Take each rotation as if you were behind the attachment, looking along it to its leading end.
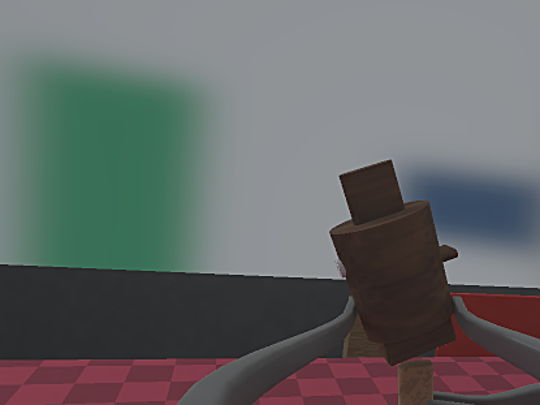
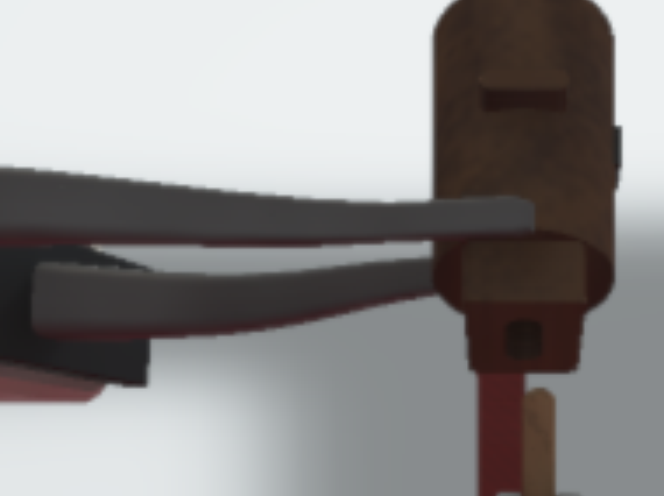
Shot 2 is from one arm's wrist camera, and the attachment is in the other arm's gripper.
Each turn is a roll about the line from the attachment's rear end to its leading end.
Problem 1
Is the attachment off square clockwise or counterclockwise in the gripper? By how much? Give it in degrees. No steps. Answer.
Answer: Counterclockwise, 18°
